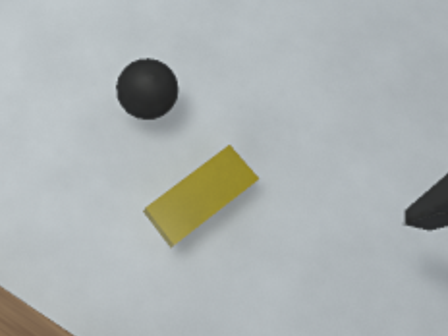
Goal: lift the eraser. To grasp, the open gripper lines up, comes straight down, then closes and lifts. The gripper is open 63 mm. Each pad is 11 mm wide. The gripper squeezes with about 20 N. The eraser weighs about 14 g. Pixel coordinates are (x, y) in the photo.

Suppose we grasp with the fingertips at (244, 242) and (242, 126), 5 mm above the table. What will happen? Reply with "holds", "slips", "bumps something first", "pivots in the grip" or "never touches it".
slips
